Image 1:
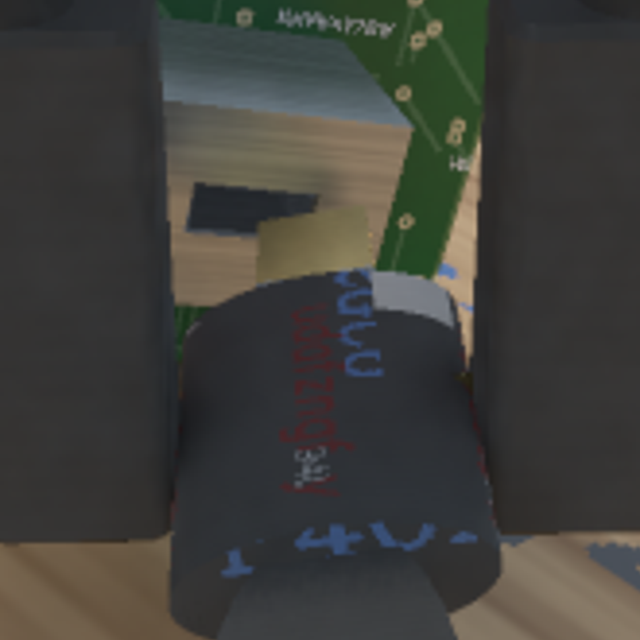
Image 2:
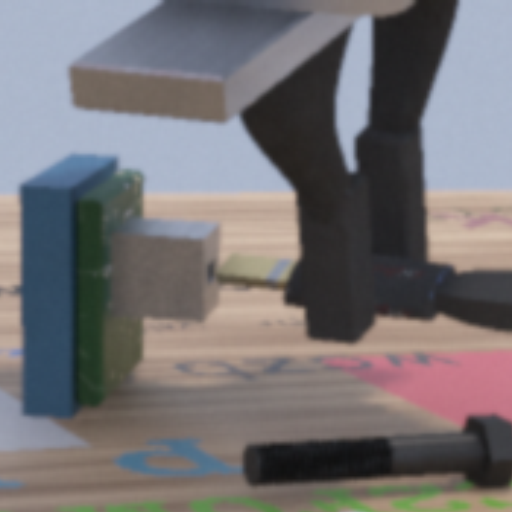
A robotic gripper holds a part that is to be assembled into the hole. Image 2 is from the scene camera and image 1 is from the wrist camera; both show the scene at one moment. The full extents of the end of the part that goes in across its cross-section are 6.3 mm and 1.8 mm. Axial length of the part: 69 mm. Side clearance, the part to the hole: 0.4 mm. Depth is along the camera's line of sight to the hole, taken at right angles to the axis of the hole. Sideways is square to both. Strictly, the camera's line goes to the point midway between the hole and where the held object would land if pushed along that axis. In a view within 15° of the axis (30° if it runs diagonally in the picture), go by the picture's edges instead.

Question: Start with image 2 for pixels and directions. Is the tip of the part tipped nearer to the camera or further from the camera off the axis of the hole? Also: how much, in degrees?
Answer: Further, 16 degrees
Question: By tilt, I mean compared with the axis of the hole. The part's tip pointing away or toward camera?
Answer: away
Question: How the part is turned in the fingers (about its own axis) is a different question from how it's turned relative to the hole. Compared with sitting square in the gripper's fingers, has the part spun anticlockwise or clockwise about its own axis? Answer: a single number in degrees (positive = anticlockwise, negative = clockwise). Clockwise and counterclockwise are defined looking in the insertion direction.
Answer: 9
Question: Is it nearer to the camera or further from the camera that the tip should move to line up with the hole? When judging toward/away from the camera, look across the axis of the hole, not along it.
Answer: Nearer
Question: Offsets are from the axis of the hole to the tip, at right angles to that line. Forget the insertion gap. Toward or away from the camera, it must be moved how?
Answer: Toward the camera
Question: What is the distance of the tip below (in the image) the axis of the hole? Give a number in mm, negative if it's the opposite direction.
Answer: -1
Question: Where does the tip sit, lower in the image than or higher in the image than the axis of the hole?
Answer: Higher
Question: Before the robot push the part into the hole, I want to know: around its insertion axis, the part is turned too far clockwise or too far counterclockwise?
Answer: Too far counterclockwise
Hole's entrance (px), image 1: [252, 213]
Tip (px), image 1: [313, 227]
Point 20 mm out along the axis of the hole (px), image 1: [360, 398]
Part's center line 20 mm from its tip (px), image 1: [323, 401]
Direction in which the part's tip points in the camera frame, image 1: [-0.02, -0.54, 0.84]
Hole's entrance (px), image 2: [211, 271]
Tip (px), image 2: [224, 268]
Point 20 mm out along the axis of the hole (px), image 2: [345, 280]
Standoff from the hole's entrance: 1 mm
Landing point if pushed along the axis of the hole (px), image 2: [215, 267]
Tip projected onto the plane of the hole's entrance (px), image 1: [306, 216]
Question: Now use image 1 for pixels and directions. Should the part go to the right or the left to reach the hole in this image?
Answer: The left
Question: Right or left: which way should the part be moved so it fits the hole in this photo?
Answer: left
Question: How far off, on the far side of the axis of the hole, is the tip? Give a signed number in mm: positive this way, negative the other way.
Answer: 2
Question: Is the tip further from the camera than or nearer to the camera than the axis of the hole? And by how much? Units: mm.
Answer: Further, 2 mm
